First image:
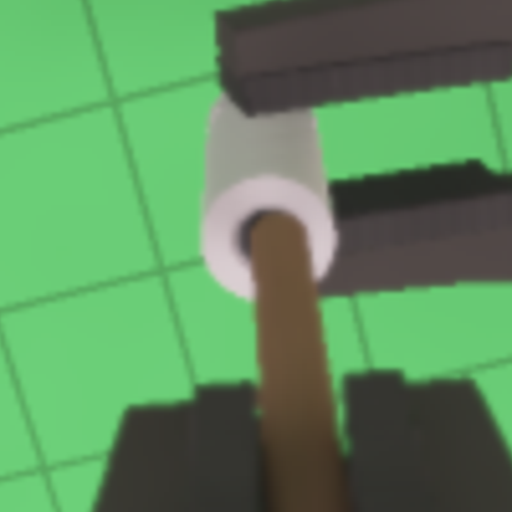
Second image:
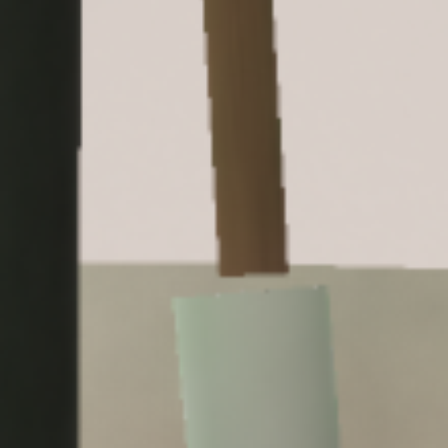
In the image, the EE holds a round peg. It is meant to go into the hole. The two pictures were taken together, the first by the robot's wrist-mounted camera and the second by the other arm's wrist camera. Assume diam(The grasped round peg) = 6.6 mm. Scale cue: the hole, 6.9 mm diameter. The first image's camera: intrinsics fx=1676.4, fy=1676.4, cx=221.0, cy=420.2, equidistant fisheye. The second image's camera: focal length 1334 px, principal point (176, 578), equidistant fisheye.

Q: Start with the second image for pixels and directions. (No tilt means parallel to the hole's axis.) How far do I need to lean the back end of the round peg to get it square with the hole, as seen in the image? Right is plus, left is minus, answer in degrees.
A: -2°
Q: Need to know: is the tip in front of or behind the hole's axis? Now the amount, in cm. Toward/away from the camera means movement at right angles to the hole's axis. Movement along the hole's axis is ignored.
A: in front, 0.13 cm
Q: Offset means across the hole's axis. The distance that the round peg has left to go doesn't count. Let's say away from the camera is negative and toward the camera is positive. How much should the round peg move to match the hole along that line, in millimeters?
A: -1.3 mm
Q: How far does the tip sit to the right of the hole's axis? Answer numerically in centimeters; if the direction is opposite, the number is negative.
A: 0.05
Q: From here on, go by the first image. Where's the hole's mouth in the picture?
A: (268, 240)
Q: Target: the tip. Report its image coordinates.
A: (279, 240)
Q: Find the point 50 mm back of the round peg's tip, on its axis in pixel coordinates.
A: (301, 436)
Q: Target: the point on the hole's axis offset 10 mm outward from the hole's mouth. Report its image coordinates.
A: (270, 273)
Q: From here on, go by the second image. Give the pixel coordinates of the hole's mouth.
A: (250, 291)
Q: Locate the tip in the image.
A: (253, 275)
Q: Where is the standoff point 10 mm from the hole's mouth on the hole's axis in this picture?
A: (240, 188)
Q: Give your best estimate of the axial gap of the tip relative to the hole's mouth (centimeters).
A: 0.15 cm
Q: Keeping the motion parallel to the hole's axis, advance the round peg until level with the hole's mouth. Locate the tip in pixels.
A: (255, 291)
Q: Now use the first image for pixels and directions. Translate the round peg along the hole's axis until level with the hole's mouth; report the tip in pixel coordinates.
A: (279, 235)
